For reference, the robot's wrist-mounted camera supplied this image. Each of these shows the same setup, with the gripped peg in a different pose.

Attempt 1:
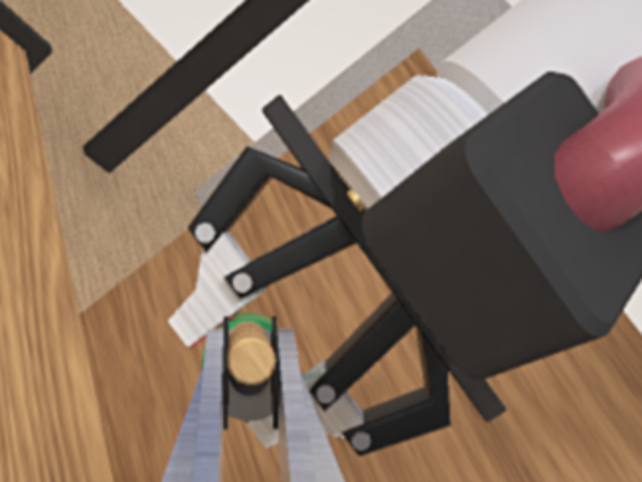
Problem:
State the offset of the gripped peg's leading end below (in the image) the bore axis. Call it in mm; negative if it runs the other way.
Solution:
-8.1

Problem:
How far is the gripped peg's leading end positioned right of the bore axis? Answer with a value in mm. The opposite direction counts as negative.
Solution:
-0.3

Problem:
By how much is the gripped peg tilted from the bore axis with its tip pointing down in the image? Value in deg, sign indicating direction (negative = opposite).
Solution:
-1
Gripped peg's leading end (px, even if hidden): [248, 340]
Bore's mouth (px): [249, 376]
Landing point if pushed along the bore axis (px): [248, 340]
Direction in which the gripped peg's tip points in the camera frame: [0.00, -0.16, 0.99]

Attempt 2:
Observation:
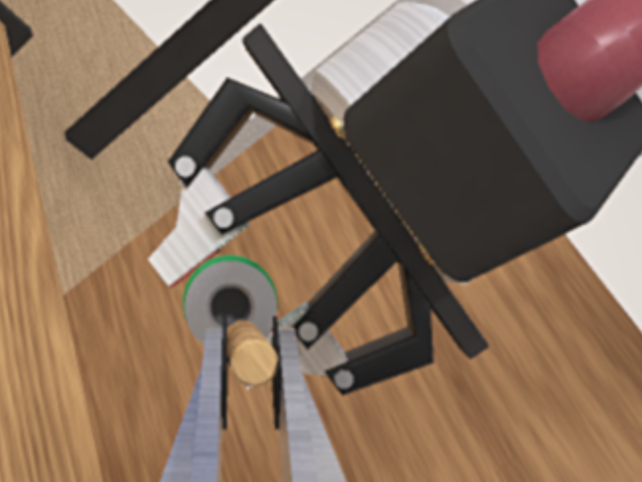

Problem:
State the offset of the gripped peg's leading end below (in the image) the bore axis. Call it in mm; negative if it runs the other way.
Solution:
7.0

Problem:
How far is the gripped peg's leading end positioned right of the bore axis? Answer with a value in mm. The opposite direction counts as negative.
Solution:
2.6

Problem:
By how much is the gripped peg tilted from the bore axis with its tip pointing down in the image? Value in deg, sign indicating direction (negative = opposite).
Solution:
-2
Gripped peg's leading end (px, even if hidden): [242, 339]
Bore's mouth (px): [230, 307]
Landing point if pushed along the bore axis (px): [242, 339]
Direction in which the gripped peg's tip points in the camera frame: [-0.06, -0.17, 0.98]

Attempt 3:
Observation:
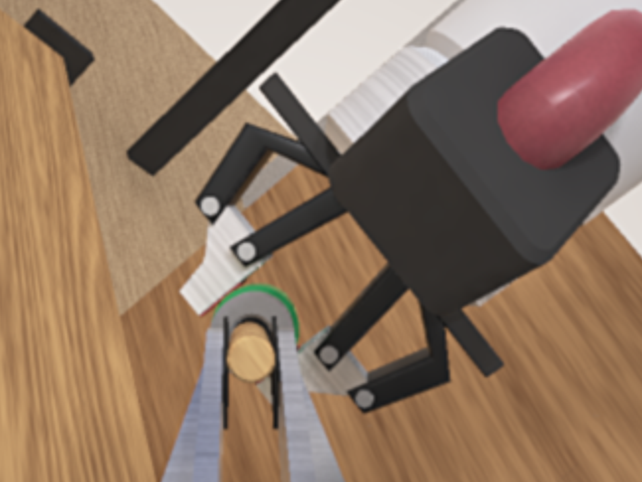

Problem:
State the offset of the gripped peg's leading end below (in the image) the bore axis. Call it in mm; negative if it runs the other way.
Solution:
0.1

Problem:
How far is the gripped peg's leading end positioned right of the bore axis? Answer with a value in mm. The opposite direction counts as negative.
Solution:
0.0

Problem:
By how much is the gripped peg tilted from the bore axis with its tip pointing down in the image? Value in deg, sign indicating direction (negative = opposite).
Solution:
0
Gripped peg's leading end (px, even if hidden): [248, 341]
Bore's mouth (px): [251, 336]
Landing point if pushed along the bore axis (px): [251, 336]
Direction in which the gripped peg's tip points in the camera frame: [0.01, -0.14, 0.99]

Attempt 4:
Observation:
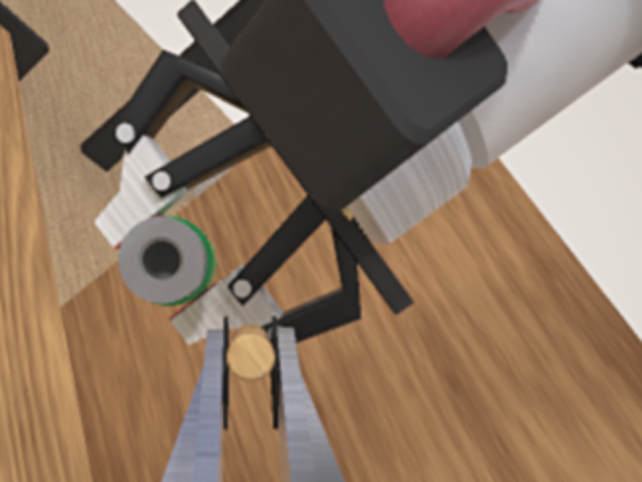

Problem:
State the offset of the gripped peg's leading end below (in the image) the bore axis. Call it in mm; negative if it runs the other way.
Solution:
18.4

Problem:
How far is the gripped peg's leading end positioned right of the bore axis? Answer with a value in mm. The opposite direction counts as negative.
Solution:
20.9

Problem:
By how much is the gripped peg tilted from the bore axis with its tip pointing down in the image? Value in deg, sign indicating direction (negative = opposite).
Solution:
1
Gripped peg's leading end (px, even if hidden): [249, 342]
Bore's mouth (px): [161, 260]
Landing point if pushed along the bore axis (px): [249, 337]
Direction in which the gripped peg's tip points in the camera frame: [0.02, -0.12, 0.99]

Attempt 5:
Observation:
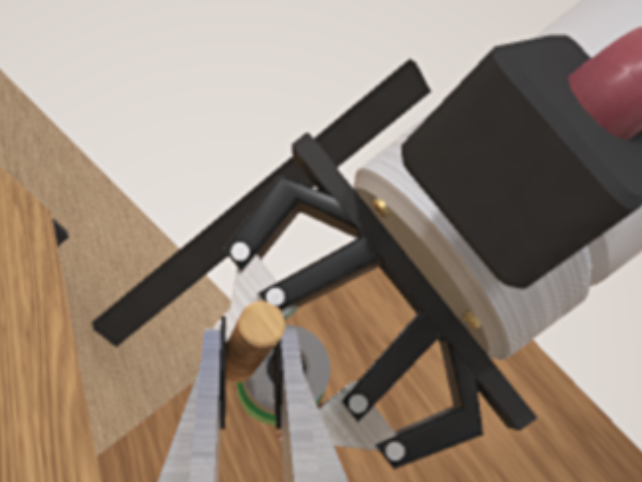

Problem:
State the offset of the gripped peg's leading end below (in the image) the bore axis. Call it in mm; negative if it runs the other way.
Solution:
-0.1

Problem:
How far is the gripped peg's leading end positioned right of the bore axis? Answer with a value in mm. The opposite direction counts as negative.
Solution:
-11.4

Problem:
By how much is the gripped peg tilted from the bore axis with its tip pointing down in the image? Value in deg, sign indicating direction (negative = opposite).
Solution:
7
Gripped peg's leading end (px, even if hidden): [236, 364]
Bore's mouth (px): [286, 368]
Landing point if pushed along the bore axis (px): [236, 367]
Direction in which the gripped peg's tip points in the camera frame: [-0.14, 0.23, 0.96]
